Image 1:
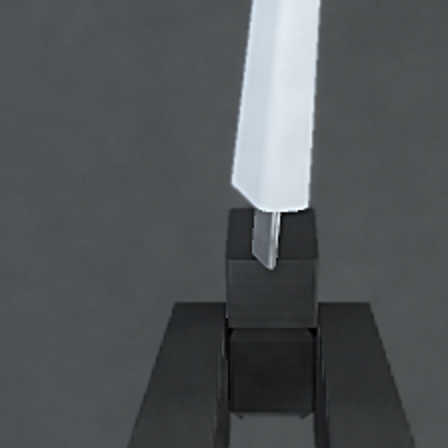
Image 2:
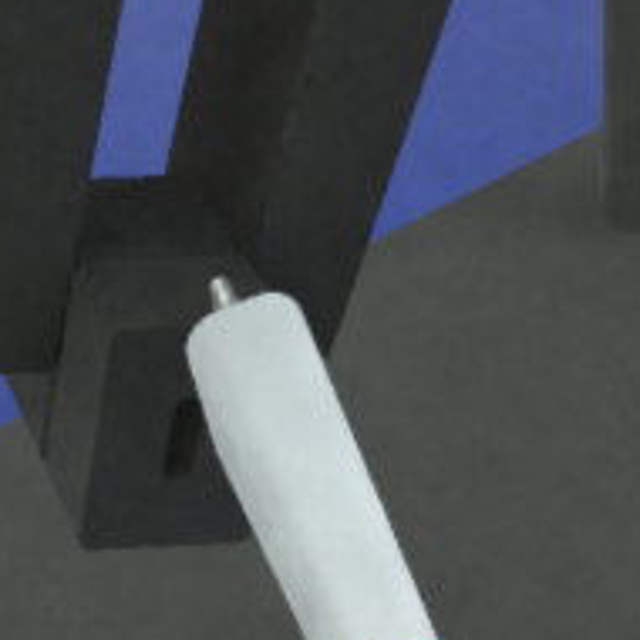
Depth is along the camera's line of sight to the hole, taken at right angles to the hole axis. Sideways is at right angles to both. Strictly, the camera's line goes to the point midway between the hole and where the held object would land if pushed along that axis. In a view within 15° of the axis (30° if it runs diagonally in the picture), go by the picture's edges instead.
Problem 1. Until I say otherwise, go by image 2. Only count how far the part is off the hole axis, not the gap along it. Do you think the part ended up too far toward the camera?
Yes
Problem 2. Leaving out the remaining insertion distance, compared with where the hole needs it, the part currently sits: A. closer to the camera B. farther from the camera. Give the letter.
A
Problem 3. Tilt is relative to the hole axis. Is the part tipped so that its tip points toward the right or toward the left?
Its tip points toward the right.
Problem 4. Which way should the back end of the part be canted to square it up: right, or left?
It should be canted right.
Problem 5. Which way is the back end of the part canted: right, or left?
It's canted left.
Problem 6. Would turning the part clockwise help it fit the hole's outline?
Yes.
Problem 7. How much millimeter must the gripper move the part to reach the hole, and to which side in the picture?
5.8 mm to the left
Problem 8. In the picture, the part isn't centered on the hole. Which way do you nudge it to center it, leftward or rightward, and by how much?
Leftward, 5.8 mm
